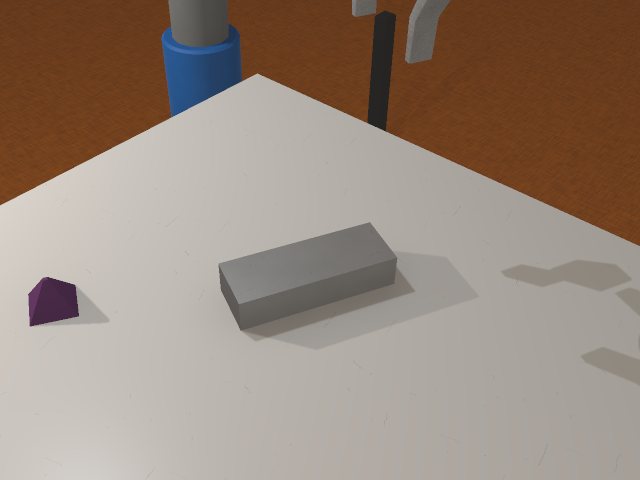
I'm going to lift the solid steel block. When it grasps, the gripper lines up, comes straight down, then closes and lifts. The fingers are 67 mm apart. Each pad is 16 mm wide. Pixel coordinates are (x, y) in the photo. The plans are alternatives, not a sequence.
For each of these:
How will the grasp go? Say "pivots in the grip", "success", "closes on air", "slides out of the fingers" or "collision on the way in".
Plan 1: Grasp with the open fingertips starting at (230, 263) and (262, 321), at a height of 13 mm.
pivots in the grip
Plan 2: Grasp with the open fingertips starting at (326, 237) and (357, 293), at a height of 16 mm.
pivots in the grip
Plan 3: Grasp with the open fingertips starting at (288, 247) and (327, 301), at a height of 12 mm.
success
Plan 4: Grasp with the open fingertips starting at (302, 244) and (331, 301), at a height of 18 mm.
success
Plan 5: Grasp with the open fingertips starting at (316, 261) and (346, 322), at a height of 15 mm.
collision on the way in
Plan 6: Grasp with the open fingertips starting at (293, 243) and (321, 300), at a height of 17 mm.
success
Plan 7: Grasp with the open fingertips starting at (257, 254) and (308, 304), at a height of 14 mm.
pivots in the grip
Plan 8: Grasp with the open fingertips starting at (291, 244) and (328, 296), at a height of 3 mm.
collision on the way in
